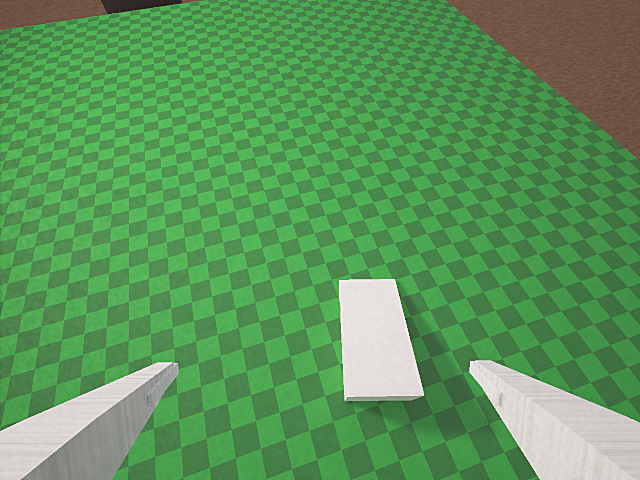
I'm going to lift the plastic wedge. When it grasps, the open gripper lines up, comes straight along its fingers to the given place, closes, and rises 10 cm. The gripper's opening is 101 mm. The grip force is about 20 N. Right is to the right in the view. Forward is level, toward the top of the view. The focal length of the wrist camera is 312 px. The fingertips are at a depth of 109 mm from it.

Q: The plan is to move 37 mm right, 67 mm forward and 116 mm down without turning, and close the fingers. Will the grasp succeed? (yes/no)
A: yes

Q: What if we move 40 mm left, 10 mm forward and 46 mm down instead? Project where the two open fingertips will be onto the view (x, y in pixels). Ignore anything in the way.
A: [139, 362] and [345, 361]

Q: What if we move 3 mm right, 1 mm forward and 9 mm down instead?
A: [198, 368] and [467, 367]

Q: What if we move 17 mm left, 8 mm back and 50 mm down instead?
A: [181, 405] and [395, 404]

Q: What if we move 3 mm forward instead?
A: [180, 359] and [467, 357]
